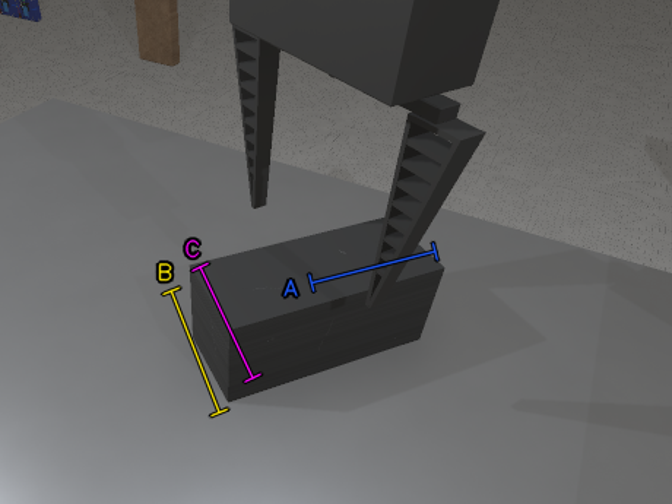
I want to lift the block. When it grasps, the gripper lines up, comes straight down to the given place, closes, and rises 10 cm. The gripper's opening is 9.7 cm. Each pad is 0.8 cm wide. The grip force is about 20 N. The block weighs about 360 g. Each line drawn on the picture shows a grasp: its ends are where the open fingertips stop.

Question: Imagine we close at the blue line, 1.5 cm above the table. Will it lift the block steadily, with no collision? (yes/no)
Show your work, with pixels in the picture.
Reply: Open fingertips: (311, 282) and (435, 251)
Way in: a finger hits the block at (322, 233).
Answer: no
